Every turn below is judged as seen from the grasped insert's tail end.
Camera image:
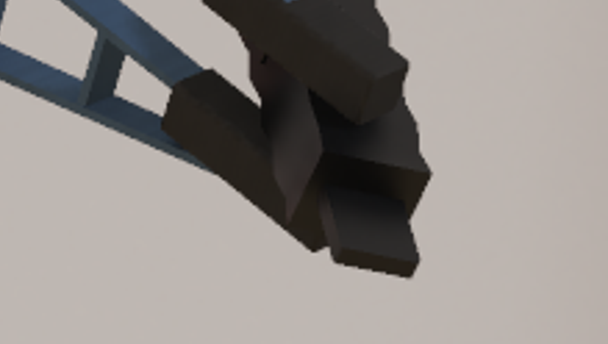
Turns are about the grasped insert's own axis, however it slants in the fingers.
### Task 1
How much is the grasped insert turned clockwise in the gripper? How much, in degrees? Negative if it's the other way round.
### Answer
-7
